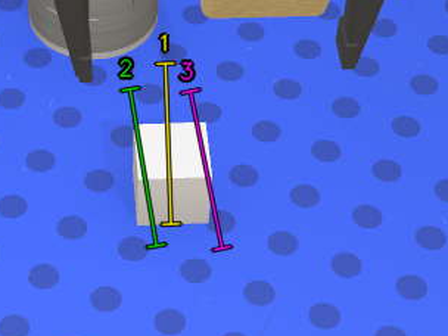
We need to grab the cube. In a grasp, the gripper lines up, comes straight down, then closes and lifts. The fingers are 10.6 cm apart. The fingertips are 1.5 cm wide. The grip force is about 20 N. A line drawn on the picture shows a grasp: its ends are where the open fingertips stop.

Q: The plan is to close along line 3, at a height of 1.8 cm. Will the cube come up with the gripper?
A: Yes.
